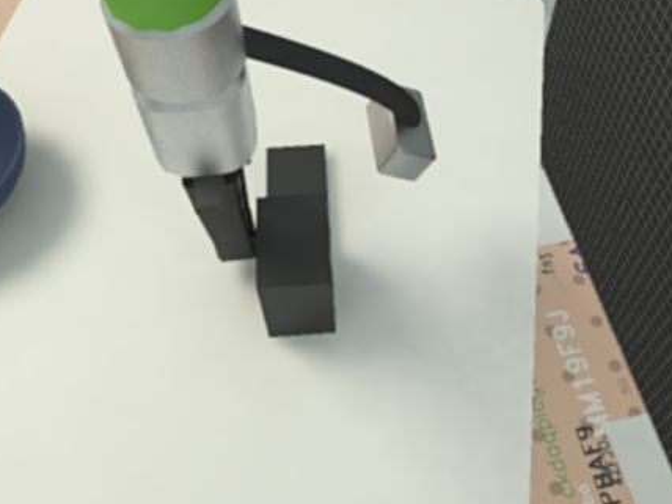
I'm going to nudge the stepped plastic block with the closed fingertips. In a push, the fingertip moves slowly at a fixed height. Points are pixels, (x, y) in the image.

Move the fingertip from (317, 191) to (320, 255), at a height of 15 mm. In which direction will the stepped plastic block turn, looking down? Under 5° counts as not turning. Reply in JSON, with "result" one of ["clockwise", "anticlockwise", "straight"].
{"result": "clockwise"}
